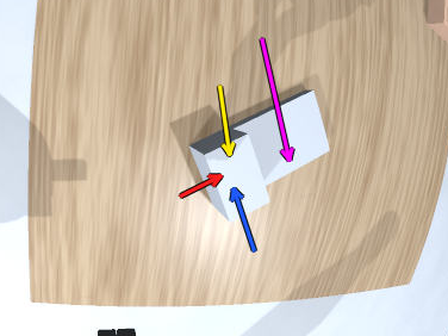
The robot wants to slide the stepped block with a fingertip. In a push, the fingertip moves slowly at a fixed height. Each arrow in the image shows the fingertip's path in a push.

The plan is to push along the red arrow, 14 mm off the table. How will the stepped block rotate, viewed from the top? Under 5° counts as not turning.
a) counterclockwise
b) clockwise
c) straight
c
